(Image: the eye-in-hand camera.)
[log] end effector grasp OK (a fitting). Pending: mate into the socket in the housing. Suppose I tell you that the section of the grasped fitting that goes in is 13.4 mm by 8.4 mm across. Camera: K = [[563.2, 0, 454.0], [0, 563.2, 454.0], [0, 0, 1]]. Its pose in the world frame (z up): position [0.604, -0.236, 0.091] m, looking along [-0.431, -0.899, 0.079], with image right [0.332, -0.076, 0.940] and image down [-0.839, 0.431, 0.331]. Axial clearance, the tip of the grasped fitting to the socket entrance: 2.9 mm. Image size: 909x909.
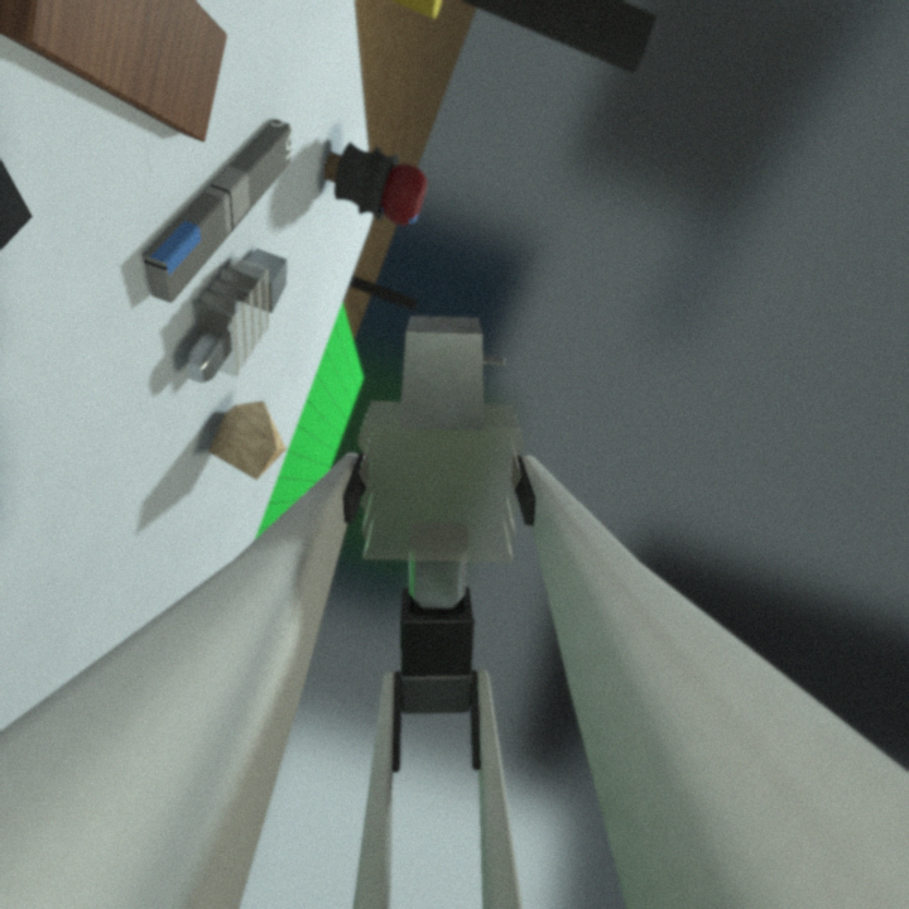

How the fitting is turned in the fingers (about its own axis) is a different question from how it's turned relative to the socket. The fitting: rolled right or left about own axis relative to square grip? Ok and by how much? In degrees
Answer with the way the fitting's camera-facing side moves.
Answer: 0°
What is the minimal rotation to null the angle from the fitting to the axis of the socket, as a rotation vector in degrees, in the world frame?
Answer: [0, 0, 0]
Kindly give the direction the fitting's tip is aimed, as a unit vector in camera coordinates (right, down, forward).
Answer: [-0.03, 0.90, 0.44]
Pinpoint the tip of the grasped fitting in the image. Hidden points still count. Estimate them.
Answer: (437, 600)
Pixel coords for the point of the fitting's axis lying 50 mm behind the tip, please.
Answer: (442, 411)
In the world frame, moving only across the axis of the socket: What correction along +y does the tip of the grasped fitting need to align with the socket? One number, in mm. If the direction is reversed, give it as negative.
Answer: -2.1
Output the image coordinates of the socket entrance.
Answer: (437, 603)
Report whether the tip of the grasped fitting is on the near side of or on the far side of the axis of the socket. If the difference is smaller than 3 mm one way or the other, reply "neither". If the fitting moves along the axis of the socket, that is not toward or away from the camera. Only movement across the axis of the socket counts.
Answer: neither
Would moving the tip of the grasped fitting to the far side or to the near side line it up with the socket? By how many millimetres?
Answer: Far side, 2.1 mm
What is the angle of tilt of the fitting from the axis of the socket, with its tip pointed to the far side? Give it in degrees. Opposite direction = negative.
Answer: 0
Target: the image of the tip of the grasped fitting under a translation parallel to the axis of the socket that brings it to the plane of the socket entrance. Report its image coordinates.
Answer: (436, 609)
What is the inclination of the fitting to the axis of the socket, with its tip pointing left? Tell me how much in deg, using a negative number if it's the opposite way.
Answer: 0
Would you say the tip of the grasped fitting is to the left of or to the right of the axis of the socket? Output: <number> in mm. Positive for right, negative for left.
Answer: 0.0
